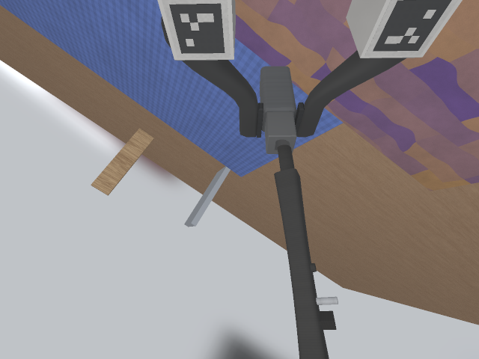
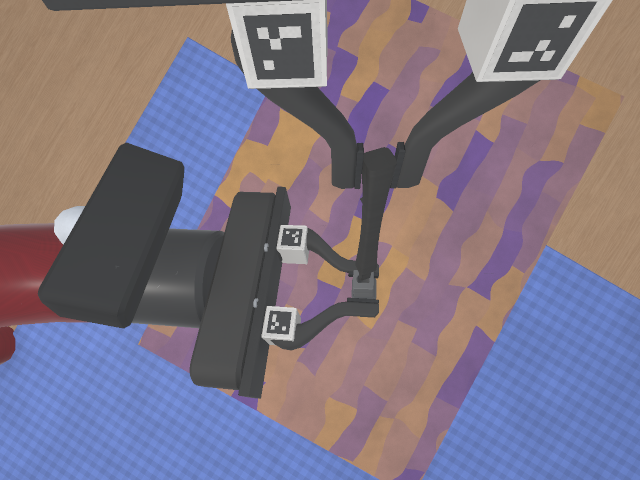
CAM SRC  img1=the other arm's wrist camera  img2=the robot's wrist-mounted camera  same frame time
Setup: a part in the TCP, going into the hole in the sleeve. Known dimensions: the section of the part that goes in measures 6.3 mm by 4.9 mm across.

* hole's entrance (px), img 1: (280, 145)
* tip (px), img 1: (283, 149)
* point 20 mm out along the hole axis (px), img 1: (285, 187)
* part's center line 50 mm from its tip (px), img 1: (303, 282)
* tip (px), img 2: (364, 276)
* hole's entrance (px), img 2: (363, 279)
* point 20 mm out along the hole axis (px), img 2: (362, 263)
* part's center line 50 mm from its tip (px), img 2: (371, 224)
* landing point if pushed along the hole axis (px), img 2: (364, 277)
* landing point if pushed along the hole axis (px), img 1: (283, 146)
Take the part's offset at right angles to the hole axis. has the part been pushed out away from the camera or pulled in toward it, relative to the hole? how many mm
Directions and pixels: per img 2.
pushed out away from the camera, 0.9 mm
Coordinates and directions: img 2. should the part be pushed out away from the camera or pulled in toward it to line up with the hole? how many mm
pulled in toward the camera, 0.9 mm
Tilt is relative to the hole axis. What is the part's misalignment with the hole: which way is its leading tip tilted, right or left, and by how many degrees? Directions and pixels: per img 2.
Left, 5 degrees
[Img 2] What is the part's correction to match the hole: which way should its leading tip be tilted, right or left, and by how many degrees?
Right, 5 degrees
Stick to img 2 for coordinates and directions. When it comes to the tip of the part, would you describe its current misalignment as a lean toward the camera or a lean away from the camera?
Toward
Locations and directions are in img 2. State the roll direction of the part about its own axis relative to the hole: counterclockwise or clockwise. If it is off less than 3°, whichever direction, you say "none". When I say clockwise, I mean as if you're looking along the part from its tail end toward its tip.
counterclockwise
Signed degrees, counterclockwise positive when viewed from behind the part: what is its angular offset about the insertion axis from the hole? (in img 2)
+24
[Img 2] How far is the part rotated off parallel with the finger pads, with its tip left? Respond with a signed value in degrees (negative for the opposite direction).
-1
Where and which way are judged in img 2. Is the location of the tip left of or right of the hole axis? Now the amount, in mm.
right, 0.8 mm
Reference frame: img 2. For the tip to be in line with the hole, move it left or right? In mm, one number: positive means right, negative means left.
-0.8
